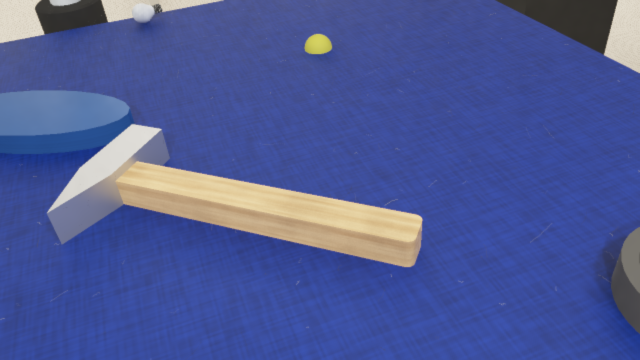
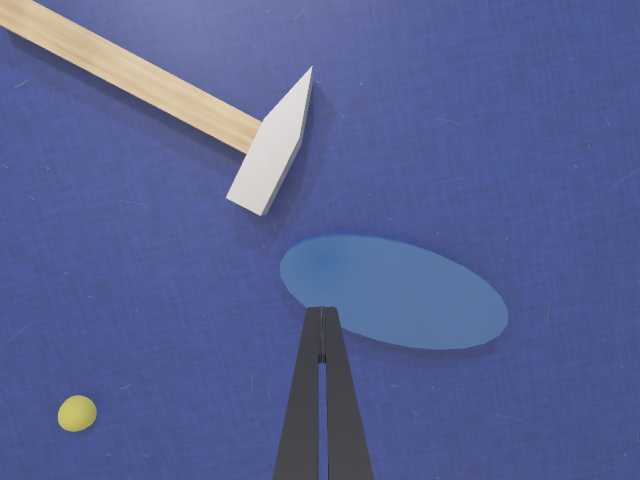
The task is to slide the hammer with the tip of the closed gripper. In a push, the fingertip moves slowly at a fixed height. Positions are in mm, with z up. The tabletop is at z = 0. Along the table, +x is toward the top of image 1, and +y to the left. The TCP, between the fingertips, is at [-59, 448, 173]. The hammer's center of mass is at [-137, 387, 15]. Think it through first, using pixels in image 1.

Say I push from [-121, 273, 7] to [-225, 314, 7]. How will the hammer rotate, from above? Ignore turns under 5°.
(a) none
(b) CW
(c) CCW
Center of mass: [132, 176]
Path: [278, 164] to [207, 258]
Looking along the push, its line passes 100 mm left of the center of mass.
Pushing on the left turns it clockwise.
Answer: b
